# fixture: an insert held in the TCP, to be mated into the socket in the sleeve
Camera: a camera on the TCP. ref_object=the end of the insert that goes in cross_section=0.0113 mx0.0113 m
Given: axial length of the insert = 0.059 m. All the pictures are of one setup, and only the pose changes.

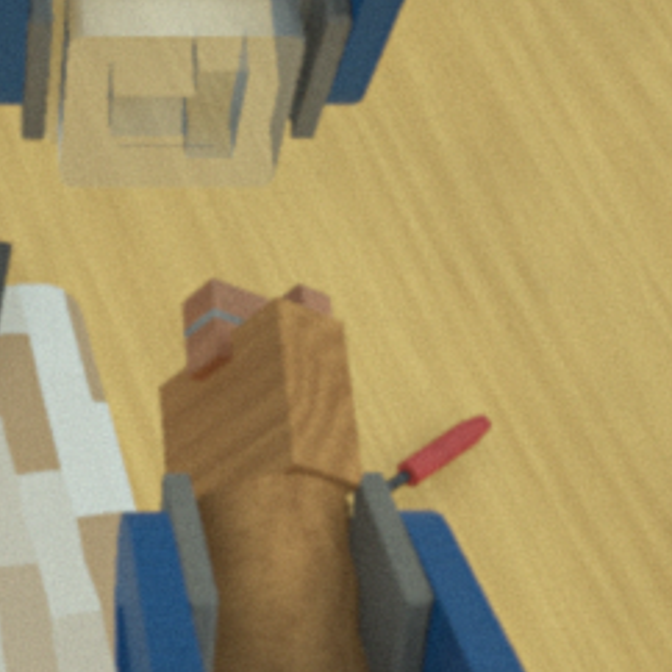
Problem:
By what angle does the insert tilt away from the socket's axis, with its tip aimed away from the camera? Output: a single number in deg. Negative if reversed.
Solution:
0
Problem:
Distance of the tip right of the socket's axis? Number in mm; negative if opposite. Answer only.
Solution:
5.0
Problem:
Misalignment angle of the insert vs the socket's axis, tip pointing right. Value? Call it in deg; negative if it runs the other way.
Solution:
-1
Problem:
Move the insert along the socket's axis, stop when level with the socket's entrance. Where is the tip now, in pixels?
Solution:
(228, 127)

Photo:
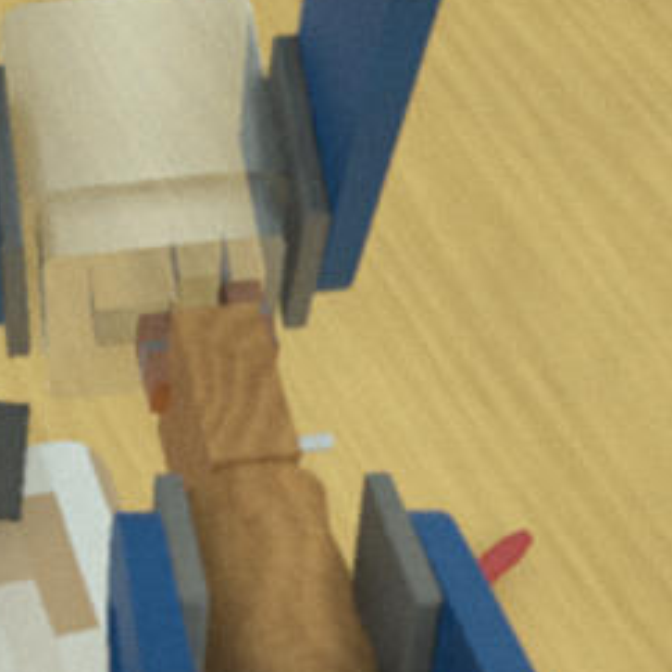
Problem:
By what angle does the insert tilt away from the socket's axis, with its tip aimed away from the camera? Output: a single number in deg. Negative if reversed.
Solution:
1
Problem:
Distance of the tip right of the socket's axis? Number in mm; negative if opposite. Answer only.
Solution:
2.9
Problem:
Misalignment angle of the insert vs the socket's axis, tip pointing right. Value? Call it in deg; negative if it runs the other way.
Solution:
-4
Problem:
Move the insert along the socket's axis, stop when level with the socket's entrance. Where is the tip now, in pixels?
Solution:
(192, 317)

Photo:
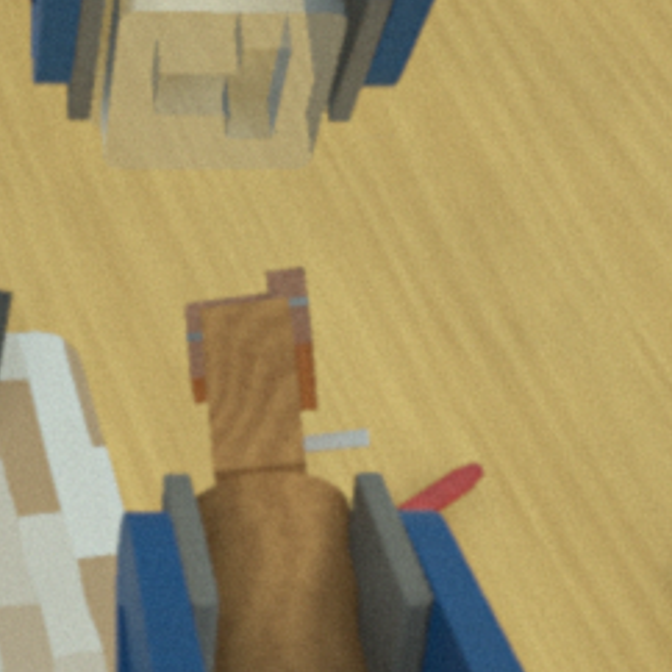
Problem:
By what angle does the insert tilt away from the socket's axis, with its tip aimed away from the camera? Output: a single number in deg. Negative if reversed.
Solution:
-2
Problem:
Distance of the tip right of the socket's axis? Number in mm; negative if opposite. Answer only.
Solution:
0.5
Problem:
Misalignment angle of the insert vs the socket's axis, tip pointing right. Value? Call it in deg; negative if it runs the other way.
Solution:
0
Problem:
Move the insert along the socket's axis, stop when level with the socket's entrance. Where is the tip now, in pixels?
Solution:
(224, 93)

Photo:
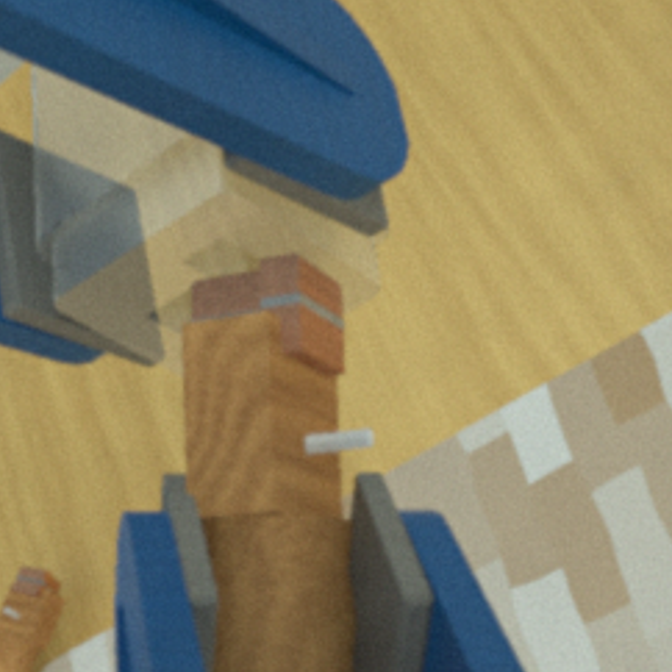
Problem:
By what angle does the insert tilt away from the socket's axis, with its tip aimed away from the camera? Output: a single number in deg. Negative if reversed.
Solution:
-21
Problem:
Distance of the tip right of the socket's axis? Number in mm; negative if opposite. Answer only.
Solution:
3.9
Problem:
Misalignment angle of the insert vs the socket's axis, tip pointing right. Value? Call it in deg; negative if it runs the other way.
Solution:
3
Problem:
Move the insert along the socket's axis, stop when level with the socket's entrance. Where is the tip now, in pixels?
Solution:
(257, 258)

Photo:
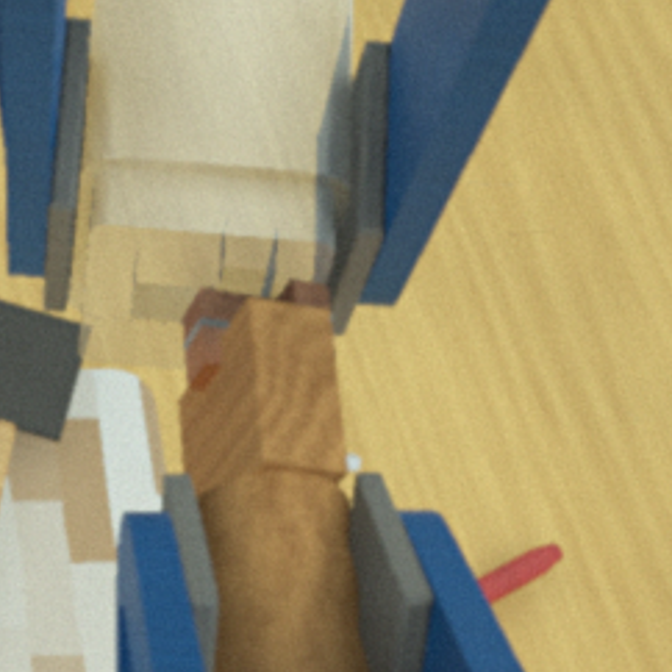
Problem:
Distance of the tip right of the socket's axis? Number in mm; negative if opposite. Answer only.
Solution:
4.4
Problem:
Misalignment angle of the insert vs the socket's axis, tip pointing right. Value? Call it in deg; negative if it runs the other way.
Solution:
-6
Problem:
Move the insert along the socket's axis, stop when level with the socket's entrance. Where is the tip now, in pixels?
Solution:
(246, 300)

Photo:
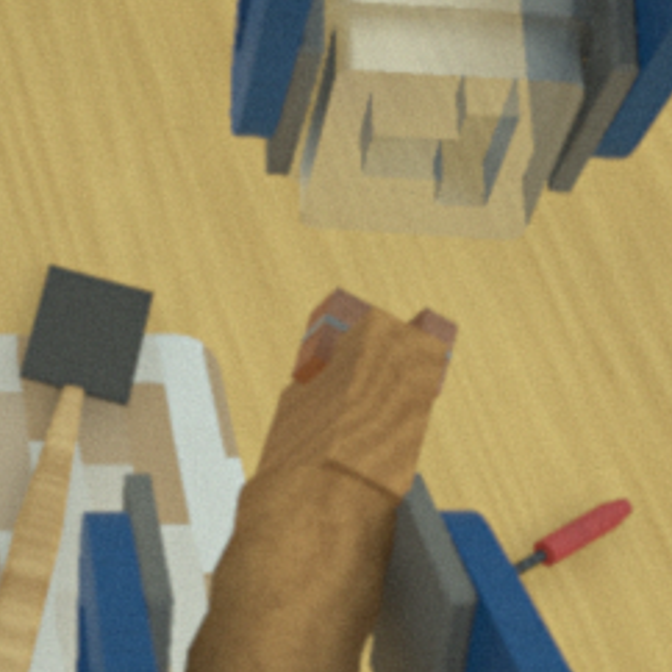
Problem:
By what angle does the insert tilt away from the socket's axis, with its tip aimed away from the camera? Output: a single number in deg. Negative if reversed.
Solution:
5
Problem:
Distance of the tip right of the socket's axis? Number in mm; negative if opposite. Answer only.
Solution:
-6.1
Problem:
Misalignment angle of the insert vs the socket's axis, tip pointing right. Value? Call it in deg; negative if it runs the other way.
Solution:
14
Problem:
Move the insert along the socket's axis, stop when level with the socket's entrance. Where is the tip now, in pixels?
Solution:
(371, 206)

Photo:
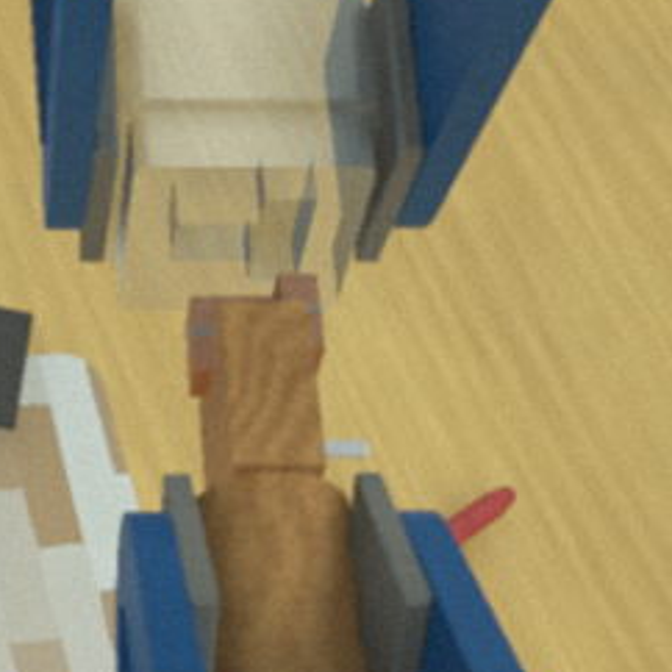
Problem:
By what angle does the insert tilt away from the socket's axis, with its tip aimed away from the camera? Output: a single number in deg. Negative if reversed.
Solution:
0
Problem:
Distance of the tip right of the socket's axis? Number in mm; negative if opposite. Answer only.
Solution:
0.0
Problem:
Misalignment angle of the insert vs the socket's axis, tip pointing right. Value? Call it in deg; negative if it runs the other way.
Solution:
0
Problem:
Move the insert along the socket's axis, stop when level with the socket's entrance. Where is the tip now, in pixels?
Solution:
(240, 242)

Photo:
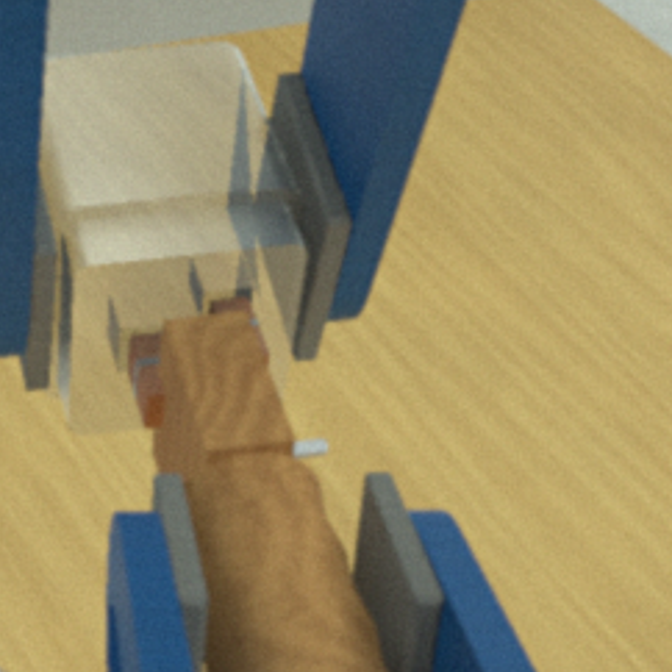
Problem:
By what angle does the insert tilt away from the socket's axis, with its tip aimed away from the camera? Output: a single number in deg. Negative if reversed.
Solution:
0
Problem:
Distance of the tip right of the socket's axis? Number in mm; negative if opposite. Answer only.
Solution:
0.0
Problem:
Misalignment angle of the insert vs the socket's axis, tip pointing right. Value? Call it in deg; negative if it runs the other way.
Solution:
-1
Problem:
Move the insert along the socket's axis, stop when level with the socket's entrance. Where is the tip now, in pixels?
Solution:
(183, 343)
